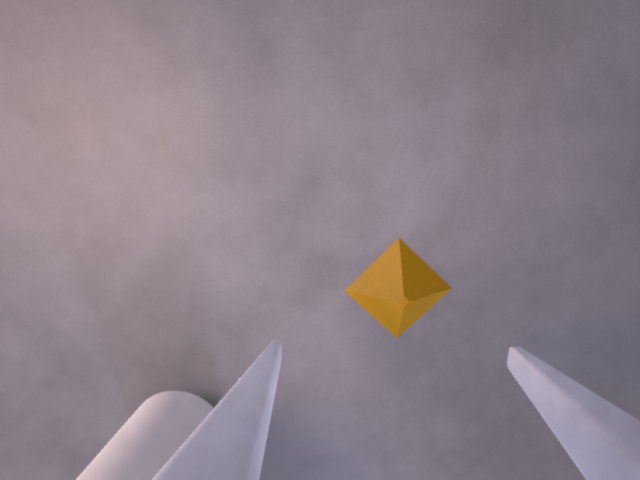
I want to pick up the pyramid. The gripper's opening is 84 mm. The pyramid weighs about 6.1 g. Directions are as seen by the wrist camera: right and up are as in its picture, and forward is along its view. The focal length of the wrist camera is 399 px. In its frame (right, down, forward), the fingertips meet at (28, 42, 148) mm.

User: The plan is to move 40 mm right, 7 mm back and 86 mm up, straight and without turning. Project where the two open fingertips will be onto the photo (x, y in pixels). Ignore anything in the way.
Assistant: (393, 111) and (631, 116)

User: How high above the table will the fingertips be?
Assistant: 29 mm

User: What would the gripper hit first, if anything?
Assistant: Nothing
